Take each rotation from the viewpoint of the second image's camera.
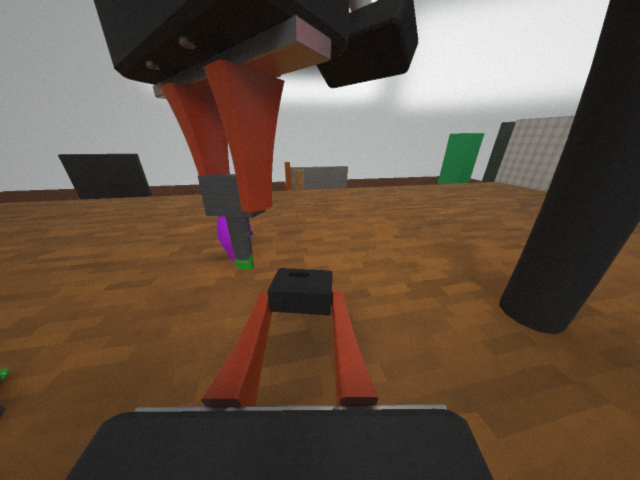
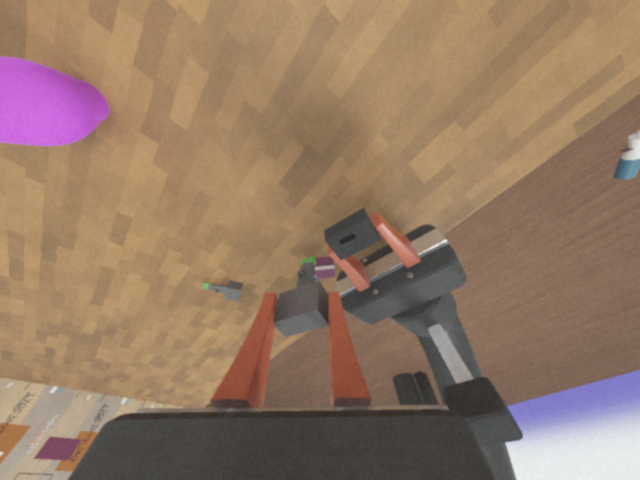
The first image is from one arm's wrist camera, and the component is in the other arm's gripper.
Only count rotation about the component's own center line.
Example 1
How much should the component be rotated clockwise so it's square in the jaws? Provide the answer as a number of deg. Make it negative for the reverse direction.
25
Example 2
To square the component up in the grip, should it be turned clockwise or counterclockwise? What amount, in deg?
Clockwise, 25°
